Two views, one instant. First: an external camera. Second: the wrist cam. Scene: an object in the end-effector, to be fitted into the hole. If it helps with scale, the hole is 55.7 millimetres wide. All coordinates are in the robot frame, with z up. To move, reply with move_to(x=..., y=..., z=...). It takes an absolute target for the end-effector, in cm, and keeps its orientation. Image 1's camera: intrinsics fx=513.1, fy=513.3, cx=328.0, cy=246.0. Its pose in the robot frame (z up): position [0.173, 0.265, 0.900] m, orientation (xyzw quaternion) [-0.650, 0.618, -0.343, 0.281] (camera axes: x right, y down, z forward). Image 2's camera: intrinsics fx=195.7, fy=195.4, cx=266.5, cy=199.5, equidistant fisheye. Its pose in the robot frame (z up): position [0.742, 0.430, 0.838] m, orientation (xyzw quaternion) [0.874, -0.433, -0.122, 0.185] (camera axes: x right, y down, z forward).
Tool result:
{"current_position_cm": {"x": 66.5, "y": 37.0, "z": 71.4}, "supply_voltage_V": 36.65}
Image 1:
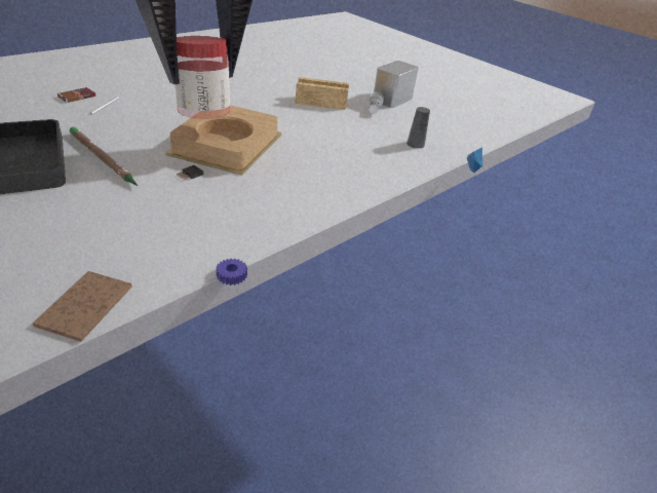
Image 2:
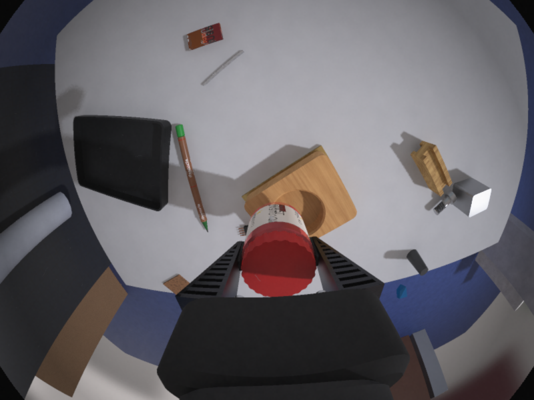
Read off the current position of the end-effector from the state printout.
{"x": 66.5, "y": 37.0, "z": 71.4}
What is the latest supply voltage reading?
36.65 V
